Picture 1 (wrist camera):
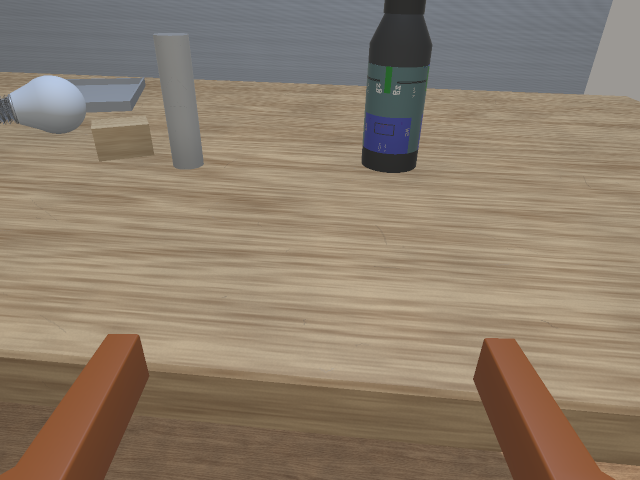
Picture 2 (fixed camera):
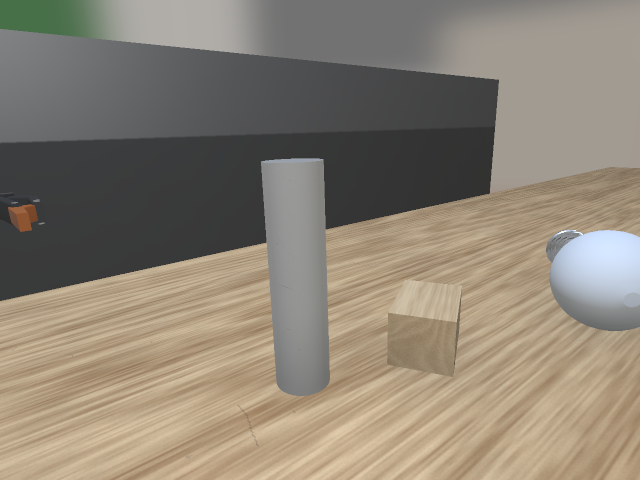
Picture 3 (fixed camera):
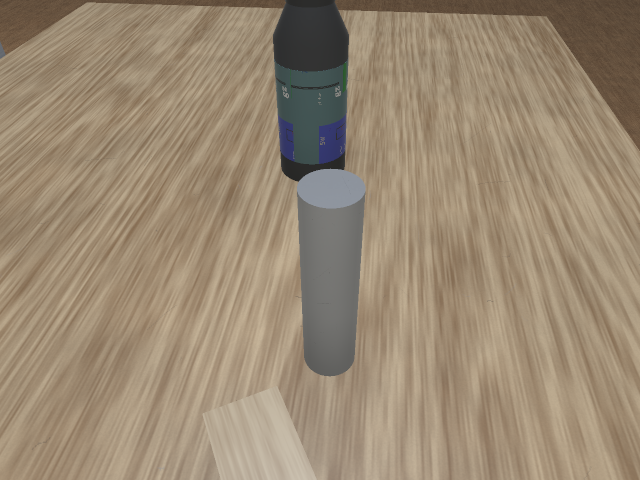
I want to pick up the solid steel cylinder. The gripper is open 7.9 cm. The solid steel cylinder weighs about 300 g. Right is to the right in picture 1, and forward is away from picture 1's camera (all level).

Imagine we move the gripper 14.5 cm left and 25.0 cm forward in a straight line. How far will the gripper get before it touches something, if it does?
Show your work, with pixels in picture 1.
Path of the gripper's tip: (312, 358) to (119, 105)
Height above the table: 4.5 cm to 4.5 cm
After 27.6 cm, a finger hits the solid steel cylinder at (177, 101).
Answer: About 27.6 cm
